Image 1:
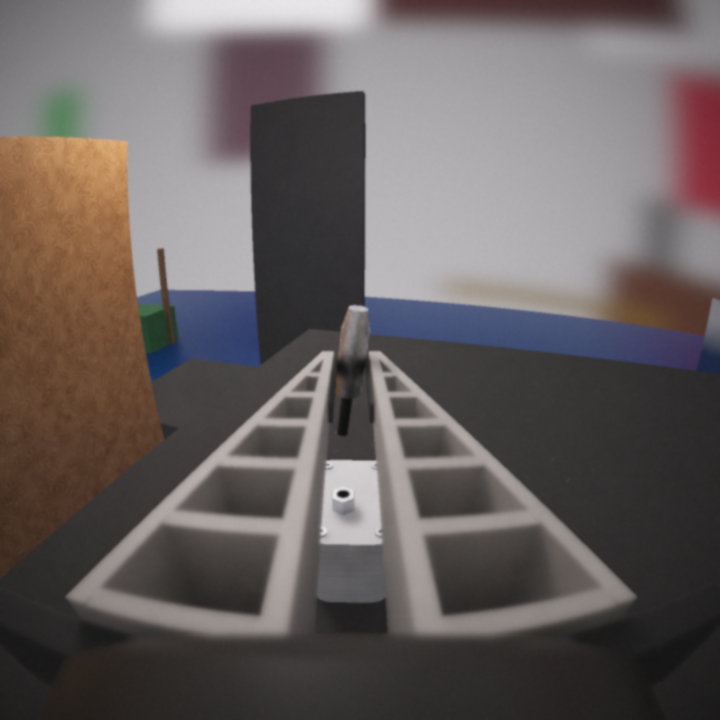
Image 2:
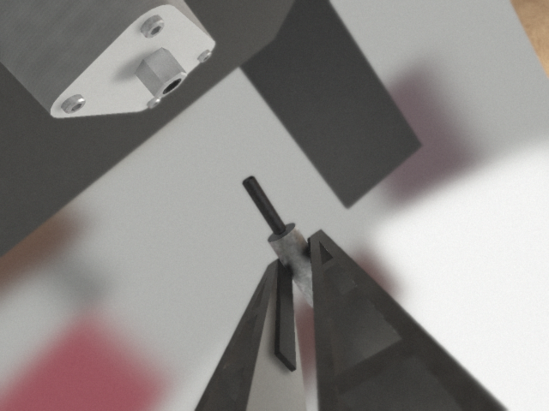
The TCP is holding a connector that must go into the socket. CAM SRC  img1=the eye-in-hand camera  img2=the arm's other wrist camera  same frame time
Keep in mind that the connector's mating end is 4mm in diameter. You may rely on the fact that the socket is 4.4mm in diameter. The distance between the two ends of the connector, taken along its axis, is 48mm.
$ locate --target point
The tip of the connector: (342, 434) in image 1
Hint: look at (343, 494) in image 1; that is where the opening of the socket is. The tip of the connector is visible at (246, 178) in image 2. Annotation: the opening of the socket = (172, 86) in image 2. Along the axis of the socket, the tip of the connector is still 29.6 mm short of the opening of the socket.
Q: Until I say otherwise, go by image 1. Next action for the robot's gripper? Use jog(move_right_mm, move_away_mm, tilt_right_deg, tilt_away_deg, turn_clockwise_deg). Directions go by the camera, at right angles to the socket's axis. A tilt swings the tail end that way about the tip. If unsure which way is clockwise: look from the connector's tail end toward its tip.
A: jog(0.0, 0.9, -7, 2, 0)
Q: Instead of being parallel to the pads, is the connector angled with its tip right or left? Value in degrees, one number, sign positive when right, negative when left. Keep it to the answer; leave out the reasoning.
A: -7
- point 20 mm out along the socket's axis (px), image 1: (342, 454)
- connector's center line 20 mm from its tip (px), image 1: (348, 386)
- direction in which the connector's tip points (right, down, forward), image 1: [-0.12, 0.91, 0.40]
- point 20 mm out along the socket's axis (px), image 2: (224, 149)
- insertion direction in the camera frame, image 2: [-0.62, -0.75, -0.23]
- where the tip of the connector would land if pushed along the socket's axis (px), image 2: (170, 86)
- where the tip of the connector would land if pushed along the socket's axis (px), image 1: (343, 495)
